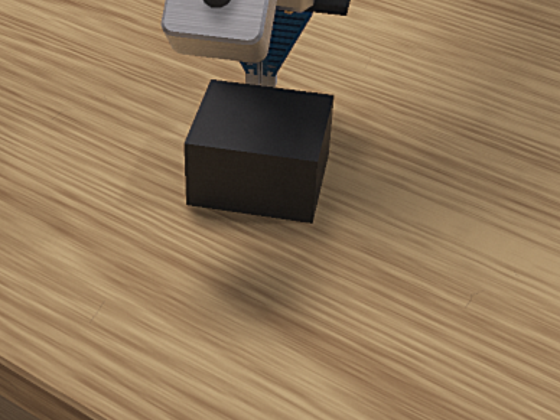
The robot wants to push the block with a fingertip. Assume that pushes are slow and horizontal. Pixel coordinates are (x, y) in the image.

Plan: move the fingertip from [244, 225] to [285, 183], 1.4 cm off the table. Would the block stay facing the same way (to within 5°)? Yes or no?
No
